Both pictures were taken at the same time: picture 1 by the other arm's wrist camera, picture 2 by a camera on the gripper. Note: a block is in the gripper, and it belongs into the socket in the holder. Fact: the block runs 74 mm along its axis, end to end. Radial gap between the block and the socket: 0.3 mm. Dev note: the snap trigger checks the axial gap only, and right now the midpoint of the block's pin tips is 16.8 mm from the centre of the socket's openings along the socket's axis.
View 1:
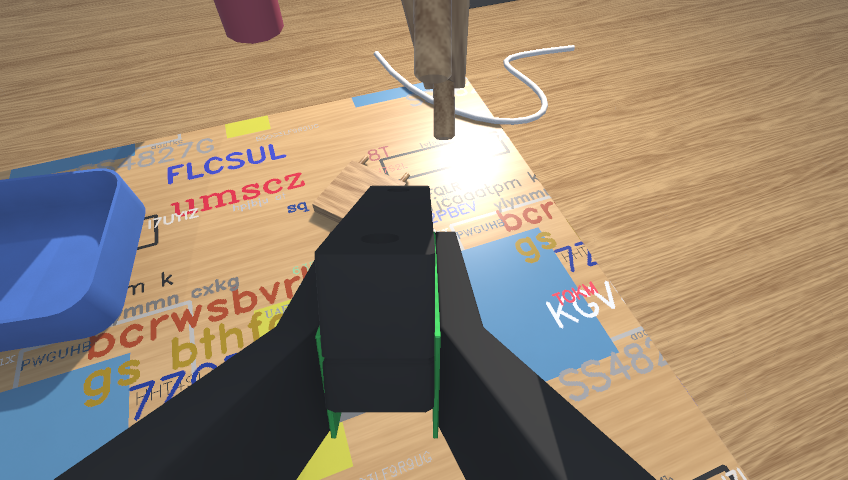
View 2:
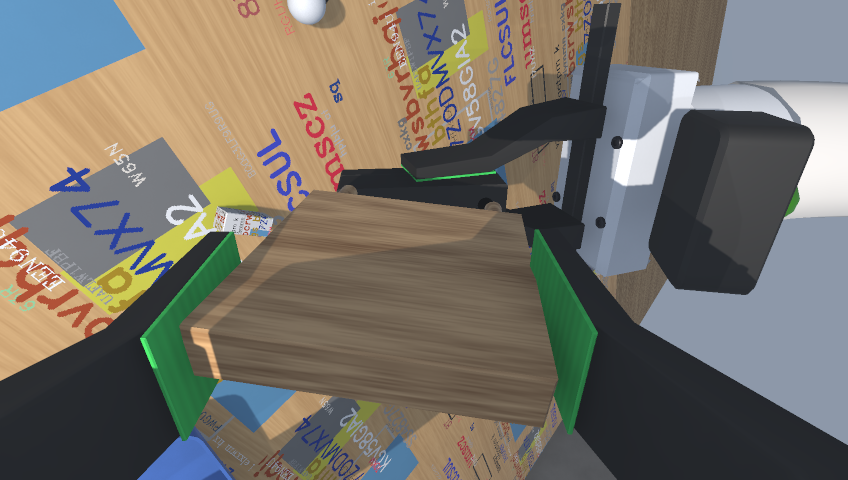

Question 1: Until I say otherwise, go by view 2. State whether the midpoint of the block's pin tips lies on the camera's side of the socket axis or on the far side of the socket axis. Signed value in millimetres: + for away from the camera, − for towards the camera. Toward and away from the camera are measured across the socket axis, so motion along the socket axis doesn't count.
-10
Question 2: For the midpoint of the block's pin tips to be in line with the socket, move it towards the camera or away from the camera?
Away
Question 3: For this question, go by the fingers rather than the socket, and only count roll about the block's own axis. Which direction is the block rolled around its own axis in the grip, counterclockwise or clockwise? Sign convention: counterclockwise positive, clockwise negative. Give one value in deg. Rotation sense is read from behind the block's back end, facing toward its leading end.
-5
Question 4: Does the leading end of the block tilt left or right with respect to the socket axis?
Right
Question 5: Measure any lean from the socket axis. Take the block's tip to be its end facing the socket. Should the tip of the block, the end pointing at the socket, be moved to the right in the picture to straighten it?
No
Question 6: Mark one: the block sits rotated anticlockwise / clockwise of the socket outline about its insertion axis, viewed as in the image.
clockwise
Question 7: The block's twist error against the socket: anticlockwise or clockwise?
The twist error is clockwise.
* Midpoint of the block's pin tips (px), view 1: x=440, y=117
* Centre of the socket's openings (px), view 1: x=391, y=207
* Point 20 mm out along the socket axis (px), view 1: x=389, y=98
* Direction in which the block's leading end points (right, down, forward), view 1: [0.01, 1.00, 0.06]
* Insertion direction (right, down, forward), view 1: [0.00, 0.96, 0.27]
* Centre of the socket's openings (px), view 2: x=423, y=207
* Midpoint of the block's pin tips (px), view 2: x=420, y=200
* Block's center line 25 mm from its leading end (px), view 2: x=408, y=236
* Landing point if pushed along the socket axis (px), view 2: x=416, y=182
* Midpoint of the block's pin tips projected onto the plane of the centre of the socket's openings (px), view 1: x=439, y=205
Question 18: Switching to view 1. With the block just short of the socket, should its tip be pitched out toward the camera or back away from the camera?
Back away from the camera
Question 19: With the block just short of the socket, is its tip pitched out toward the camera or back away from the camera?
Out toward the camera
